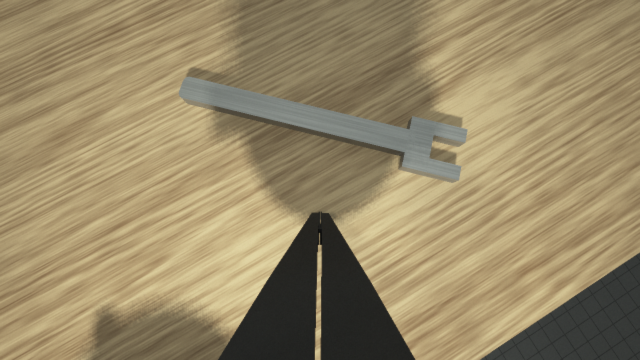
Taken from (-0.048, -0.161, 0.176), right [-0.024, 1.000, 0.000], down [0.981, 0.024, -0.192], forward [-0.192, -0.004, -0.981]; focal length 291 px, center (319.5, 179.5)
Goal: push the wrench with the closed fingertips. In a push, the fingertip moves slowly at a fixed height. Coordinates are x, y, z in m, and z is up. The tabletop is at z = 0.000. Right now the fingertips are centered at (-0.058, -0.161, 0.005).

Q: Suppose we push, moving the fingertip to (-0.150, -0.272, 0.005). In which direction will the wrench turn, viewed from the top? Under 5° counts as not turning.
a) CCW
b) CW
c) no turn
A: c
